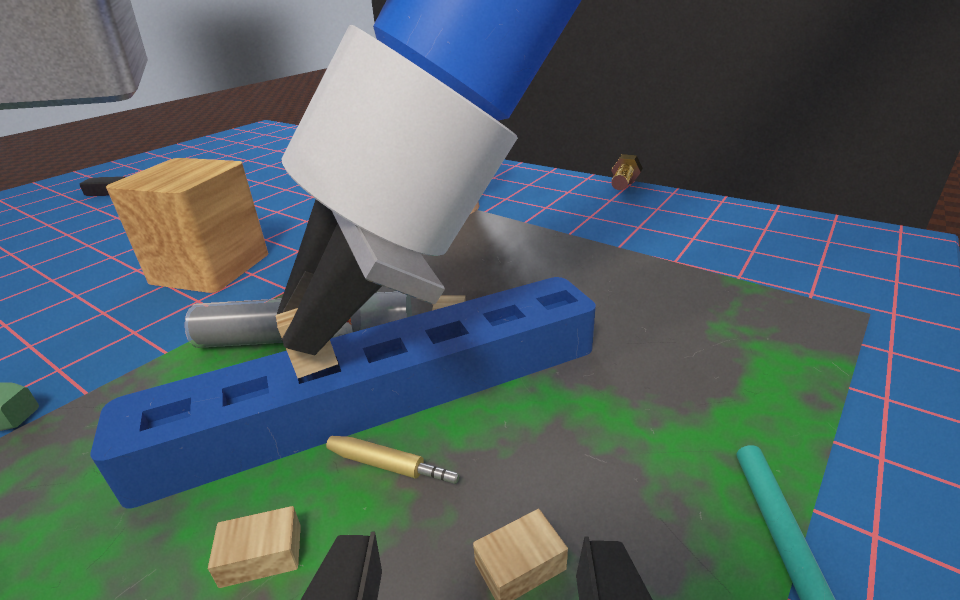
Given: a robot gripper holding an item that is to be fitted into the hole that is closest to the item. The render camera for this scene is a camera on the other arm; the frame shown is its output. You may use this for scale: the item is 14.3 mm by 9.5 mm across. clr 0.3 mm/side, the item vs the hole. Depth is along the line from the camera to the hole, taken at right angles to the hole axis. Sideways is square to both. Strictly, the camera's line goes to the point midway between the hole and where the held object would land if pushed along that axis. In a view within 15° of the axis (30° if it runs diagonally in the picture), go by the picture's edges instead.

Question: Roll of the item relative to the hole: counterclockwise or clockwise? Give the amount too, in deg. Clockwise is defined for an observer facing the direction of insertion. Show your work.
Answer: Across its tip, its midline runs from (296, 372) to (336, 358)
Matched to the hole, that would run from (296, 372) to (336, 358)
So it's rolled about 0°
So: 0°

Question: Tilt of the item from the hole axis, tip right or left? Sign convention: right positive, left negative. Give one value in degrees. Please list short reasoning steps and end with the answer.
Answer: Tip at (316, 365)
10 mm back along its center line: (308, 342)
If it were straight, that would be at (310, 342)
The difference has a component of 2.3 px left
At about 3.02 px/mm, that's 2.3 / 3.02 = 0.8 mm
Its back end leans asin(0.8 / 10) = 5° that way, so its tip points right
So: 5

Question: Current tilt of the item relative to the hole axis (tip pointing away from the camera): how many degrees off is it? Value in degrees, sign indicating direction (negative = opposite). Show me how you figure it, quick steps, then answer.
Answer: If it were straight, the item would be seen about 54° from end-on
It's seen about 59° from end-on
Its back end leans 59 - 54 = 5° farther from the camera, so its tip points closer to the camera
So: -5

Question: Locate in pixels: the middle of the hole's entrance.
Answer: (318, 369)

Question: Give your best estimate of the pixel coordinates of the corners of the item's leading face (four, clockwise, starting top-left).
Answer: (295, 365), (334, 351), (338, 364), (298, 379)

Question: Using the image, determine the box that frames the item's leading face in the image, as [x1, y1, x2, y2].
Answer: [295, 351, 338, 379]

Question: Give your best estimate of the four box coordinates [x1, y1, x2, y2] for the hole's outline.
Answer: [295, 355, 341, 384]

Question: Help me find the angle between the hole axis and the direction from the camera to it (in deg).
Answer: 53°

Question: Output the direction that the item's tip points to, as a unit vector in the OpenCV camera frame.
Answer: [0.15, 0.87, 0.47]

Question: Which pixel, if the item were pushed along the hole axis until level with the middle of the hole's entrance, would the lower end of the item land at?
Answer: (317, 369)

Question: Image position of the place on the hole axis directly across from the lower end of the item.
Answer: (317, 365)

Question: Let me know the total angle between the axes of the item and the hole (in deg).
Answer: 7°
